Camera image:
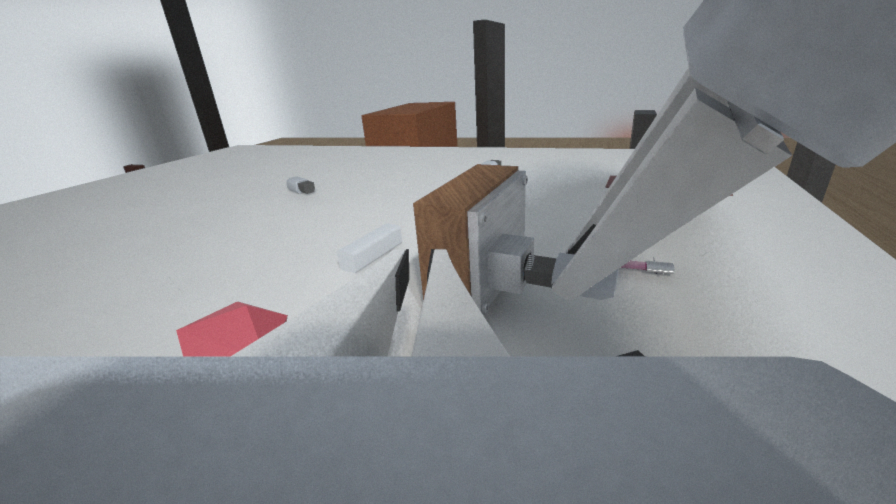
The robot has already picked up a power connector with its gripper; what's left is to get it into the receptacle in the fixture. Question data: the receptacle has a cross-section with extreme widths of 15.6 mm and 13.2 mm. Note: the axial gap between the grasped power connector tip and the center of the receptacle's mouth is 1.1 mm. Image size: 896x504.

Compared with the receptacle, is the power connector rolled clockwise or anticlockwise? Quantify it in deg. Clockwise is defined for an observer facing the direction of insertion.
Anticlockwise, 34°

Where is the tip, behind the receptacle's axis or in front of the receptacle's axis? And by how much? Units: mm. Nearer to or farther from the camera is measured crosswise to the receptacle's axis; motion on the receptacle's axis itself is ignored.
Unclear from this view: somewhere between 7.0 mm in front and 4.0 mm behind. I'd look again from closer, or from another side.

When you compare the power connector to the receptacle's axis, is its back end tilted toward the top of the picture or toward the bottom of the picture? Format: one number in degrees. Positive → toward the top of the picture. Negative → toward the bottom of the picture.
0

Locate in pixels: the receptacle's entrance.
(527, 265)

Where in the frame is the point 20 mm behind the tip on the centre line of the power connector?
(562, 272)

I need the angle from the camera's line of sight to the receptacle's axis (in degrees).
76°

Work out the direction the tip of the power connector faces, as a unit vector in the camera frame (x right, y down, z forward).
[-0.89, -0.14, 0.43]

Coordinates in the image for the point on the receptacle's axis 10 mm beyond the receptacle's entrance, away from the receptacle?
(544, 268)

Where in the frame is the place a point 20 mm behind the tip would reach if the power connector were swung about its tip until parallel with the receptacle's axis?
(562, 272)
